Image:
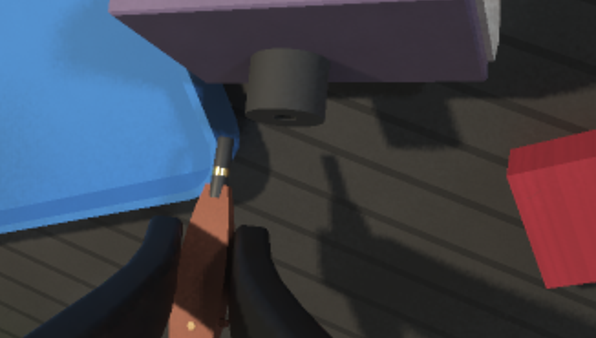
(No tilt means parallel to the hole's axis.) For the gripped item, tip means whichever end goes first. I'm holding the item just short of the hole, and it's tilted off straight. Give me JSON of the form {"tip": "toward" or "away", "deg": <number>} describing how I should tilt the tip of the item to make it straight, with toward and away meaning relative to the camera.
{"tip": "away", "deg": 4}

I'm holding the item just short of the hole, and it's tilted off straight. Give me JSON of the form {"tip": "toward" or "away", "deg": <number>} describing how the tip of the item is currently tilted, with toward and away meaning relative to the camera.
{"tip": "toward", "deg": 4}

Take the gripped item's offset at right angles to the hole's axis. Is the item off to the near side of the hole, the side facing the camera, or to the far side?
far

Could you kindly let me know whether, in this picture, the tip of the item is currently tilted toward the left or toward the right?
The tip is tilted toward the right.

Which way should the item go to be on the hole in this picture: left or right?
right

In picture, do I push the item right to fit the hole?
Yes
